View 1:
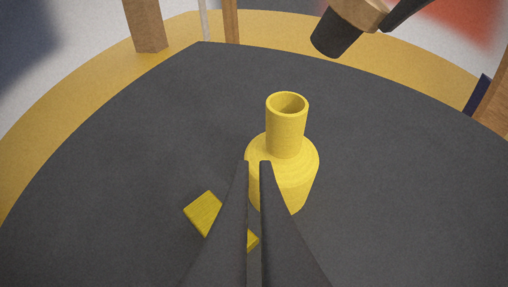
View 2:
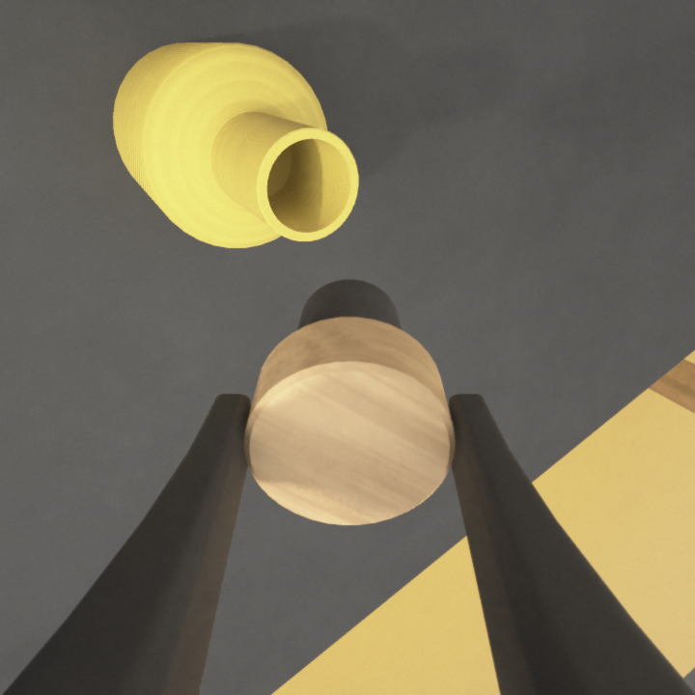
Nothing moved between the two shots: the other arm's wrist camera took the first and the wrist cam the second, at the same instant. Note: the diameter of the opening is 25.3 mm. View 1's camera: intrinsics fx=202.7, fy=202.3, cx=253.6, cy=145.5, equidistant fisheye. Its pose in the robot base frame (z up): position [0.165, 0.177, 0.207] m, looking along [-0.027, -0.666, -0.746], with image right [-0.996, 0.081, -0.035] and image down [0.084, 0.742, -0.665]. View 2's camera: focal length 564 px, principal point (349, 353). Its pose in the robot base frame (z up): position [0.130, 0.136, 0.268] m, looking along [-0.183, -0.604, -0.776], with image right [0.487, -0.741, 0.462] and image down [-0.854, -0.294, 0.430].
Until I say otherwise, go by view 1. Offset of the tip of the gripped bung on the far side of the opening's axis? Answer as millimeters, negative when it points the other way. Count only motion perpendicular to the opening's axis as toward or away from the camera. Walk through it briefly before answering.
View 1: tip at (325, 45), opening at (287, 102)
View 2: tip at (349, 324), opening at (310, 187)
Let g be the gap along the axis, d the offset away from view 1's camera, and s the offset to the right in view 1
s ≈ 20.7 mm
In view 1 it looks 39.5 mm out along the axis: 0.81 g + 0.58 d - 0.05 s = 39.5
In view 2 it looks 20.6 mm out along the axis: 0.45 g + 0.82 d - 0.37 s = 20.6
Solving: g = 41.8 mm, d = 11.5 mm
So: 11.5
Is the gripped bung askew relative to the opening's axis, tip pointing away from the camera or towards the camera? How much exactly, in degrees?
16° away
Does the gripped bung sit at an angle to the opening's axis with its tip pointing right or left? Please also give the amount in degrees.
23° left
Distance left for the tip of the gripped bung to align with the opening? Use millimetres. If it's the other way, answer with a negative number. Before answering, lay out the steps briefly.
Tip at (325, 45), opening at (287, 102)
Gap along the axis ≈ 41.6 mm
Pushed straight in, it lands at (316, 98)
Its miss has a component of 28.6 px right
Scale that way ≈ 1.38 px/mm
Offset = 28.6 / 1.38 = 20.7 mm
So: 20.7
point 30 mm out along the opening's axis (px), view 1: (290, 64)
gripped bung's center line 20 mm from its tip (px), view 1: (342, 23)
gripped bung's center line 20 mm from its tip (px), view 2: (349, 371)
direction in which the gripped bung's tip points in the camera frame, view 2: [0.00, -0.51, 0.86]
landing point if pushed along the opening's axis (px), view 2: (282, 268)
